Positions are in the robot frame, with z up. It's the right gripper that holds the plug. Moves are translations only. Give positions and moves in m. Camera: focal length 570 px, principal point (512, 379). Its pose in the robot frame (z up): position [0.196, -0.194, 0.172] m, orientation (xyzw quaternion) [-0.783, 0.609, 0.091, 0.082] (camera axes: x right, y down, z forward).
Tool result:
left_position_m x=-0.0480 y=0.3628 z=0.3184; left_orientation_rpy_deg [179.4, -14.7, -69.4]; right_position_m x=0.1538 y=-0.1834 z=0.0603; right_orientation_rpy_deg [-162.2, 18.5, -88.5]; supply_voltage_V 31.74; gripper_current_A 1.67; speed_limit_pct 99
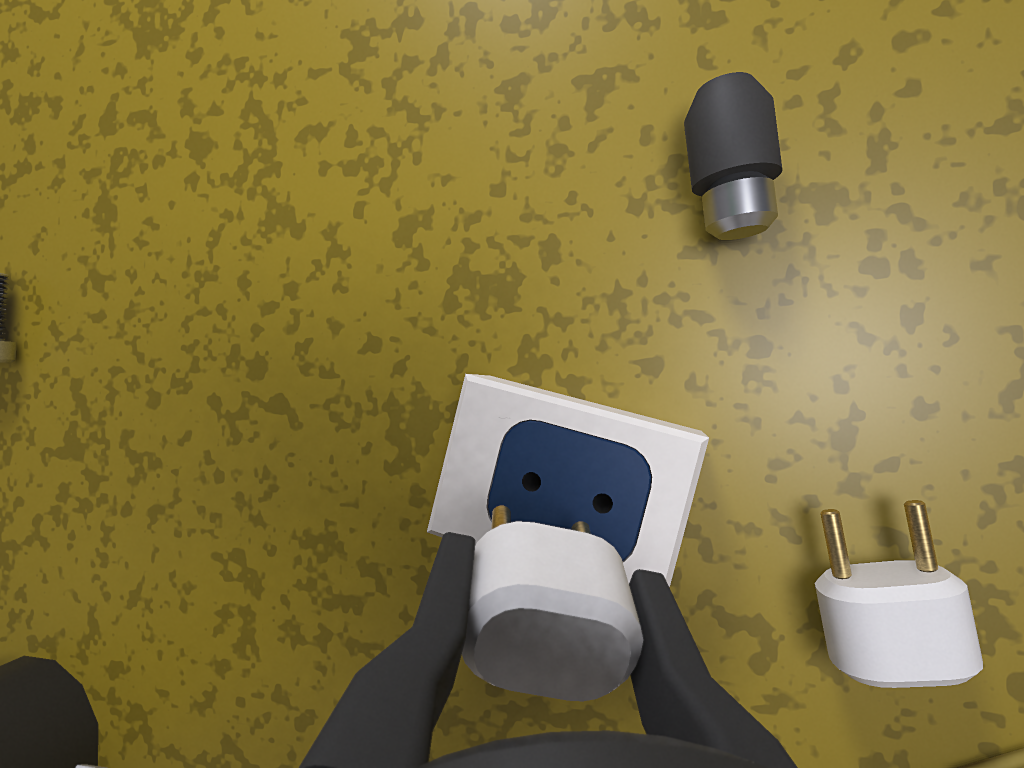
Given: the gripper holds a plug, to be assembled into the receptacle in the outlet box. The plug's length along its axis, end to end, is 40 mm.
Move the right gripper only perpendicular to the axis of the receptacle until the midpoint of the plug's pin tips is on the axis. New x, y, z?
x=0.1588 y=-0.1861 z=0.0603
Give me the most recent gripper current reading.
1.67 A
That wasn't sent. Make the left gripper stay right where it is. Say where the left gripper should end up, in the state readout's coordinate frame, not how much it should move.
x=-0.0480 y=0.3628 z=0.3184
